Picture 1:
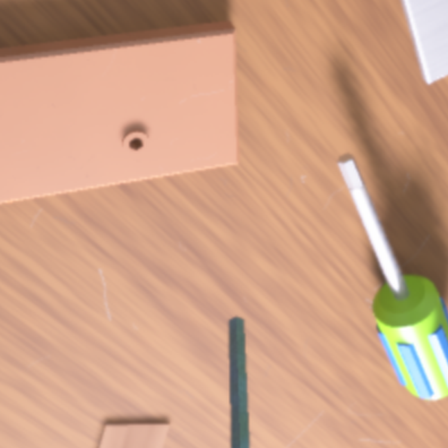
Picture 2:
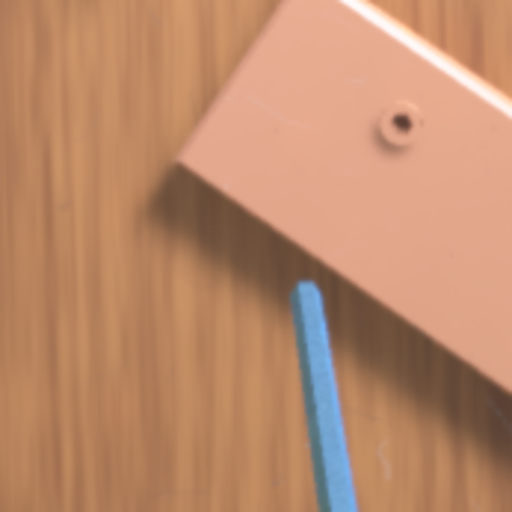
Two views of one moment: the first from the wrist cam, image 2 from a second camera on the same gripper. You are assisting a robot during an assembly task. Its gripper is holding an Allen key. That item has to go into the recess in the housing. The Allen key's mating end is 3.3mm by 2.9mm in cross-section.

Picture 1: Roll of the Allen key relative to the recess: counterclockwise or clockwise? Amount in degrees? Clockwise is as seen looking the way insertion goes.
Can't tell exactly from this view: probably between 8° clockwise and 27° counterclockwise. I'd look again from closer, or from another side.
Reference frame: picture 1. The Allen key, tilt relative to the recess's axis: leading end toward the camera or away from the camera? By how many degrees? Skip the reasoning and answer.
3° away
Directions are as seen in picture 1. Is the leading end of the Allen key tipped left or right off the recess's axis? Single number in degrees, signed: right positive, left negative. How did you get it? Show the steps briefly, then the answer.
Leading end at (236, 322)
20 mm back along its center line: (239, 411)
If it were straight, that would be at (269, 407)
The difference has a component of 30.0 px left
At about 6.49 px/mm, that's 30.0 / 6.49 = 4.6 mm
Its rear end leans asin(4.6 / 20) = 13° that way, so its leading end points right
Answer: 13
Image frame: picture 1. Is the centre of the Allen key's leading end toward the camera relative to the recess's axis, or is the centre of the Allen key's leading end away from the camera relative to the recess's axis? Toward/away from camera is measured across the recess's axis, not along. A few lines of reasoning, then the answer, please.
Picture 1: leading end at (236, 322), recess at (136, 144)
Picture 2: leading end at (304, 294), recess at (401, 124)
Let g be the gap along the axis, d the offset away from picture 1's camera, and s the offset to the right in picture 1
s ≈ 7.0 mm
In picture 1 it looks 35.6 mm out along the axis: 0.51 g + 0.86 d - 0.03 s = 35.6
In picture 2 it looks 19.7 mm out along the axis: 0.27 g - 0.95 d - 0.19 s = 19.7
Solving: g = 72.7 mm, d = -1.5 mm
Answer: Toward
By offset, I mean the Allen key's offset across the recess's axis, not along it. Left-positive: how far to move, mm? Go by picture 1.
7.0 mm
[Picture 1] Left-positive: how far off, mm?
-7.0 mm
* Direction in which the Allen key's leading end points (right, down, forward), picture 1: [-0.06, -0.42, 0.90]
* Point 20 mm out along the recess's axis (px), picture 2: (394, 161)
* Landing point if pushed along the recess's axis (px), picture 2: (357, 116)
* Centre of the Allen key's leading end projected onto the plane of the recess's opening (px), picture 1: (160, 129)
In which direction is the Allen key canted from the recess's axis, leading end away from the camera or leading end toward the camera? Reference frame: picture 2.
Toward
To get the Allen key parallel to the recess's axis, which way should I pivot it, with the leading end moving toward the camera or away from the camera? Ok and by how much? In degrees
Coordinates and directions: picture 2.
5° away
